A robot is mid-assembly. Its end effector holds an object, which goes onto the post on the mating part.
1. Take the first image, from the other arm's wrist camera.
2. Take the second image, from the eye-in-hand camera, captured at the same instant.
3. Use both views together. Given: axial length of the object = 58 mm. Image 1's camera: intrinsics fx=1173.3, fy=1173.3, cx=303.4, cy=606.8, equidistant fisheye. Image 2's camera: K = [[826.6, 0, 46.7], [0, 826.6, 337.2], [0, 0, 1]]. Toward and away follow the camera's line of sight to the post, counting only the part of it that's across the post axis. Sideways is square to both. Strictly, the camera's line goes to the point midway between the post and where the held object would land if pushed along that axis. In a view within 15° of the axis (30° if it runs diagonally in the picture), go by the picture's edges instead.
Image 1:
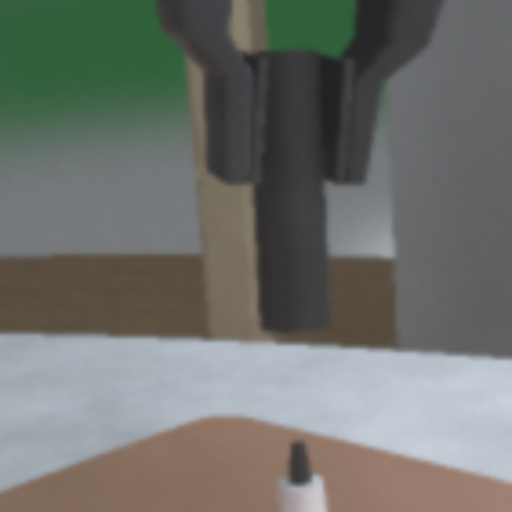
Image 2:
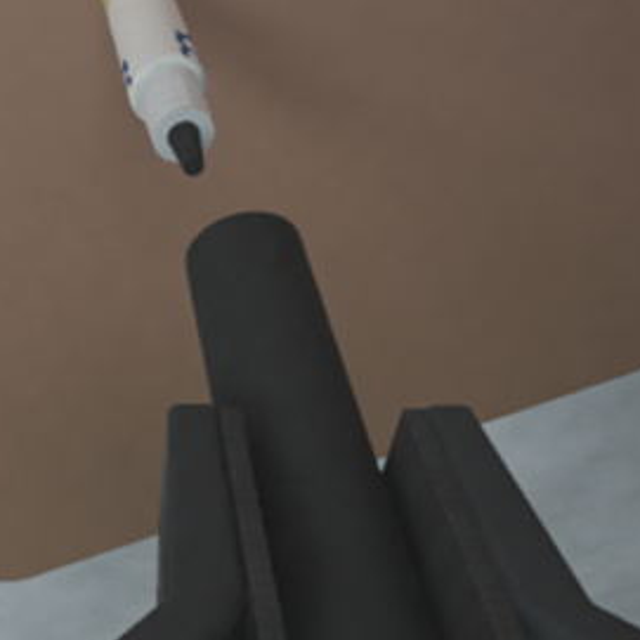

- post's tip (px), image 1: [297, 442]
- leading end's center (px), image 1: [295, 327]
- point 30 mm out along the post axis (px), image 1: [289, 310]
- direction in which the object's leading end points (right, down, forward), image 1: [0.04, 0.92, 0.39]
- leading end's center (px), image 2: [242, 254]
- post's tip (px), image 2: [194, 167]
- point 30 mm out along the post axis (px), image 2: [237, 297]
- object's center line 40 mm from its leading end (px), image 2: [317, 536]
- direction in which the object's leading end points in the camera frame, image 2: [-0.03, -0.75, 0.66]
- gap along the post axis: 27.4 mm
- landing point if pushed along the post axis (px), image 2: [200, 139]
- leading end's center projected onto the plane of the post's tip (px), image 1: [303, 449]
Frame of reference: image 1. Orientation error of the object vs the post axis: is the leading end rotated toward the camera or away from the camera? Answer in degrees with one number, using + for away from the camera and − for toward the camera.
-4
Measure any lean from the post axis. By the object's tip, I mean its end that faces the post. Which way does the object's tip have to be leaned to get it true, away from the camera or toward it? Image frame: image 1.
Away
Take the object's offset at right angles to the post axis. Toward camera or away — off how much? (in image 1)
5.0 mm toward the camera.
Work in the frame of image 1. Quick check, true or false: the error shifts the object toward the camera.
True
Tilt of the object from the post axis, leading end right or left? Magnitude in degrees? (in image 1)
left, 1 degree
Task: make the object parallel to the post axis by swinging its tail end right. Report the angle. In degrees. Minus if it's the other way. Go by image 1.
-1
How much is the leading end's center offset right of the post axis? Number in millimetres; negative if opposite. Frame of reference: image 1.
1.0
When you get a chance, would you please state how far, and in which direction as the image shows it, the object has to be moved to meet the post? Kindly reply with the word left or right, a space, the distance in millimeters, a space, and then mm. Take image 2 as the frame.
left 2.3 mm
